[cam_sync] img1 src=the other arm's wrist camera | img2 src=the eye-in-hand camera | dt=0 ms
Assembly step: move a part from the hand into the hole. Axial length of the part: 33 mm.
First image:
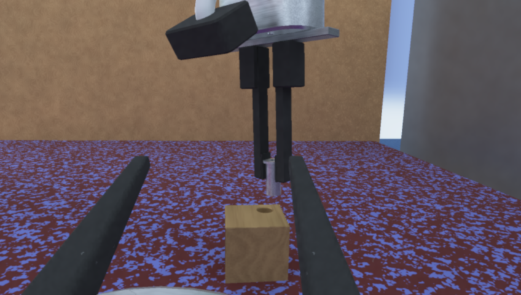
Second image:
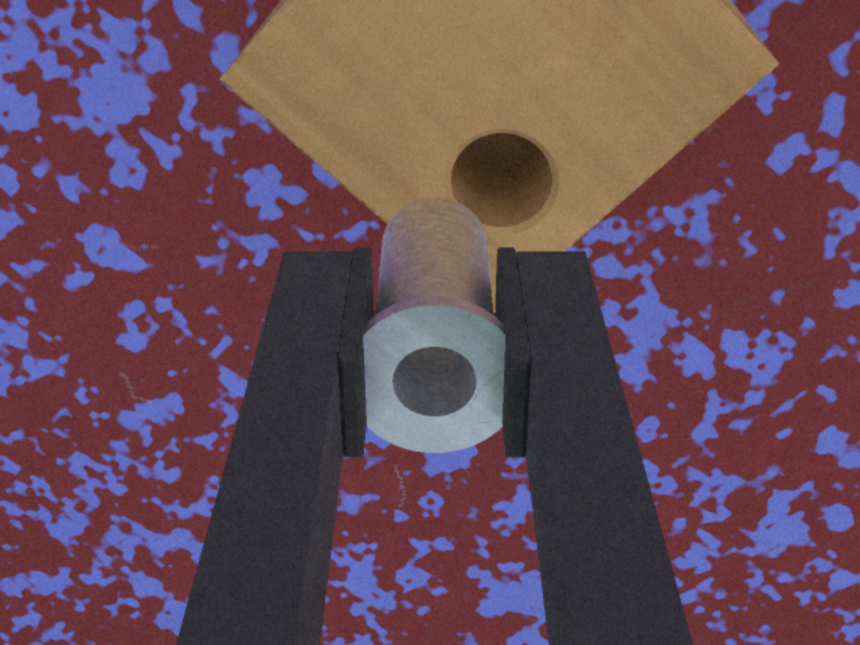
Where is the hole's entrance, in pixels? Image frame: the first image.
(265, 209)
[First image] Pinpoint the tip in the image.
(273, 194)
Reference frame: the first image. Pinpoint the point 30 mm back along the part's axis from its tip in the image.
(273, 163)
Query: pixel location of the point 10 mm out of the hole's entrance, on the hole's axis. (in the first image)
(265, 199)
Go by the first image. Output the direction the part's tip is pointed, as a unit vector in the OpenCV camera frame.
[0.02, 0.99, 0.15]
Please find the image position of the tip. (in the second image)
(434, 245)
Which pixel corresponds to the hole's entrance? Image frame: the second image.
(501, 183)
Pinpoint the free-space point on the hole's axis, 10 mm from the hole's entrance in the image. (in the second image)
(500, 211)
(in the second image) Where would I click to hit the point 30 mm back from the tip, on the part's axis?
(434, 368)
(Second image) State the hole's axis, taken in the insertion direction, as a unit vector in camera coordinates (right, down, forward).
[0.06, -0.50, 0.86]
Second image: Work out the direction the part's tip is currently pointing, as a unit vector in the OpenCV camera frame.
[0.00, -0.50, 0.86]
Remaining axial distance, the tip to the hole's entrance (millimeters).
17.3 mm
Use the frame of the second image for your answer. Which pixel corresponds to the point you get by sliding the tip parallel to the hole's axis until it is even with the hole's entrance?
(441, 193)
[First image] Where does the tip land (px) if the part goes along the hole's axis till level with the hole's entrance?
(273, 211)
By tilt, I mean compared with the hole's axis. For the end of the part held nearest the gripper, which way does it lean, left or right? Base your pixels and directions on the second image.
right
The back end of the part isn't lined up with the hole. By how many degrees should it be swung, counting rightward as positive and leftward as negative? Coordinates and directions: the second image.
-3°
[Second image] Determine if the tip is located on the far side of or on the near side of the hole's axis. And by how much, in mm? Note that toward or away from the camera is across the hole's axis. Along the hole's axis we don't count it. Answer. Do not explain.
Far side, 2.3 mm
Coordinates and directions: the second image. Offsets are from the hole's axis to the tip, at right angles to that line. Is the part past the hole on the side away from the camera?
Yes
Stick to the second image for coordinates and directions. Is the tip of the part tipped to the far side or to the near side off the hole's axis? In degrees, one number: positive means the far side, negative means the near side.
0
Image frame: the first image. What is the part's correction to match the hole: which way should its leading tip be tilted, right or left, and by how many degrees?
Left, 3 degrees
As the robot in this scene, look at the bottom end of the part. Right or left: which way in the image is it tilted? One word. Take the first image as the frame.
right
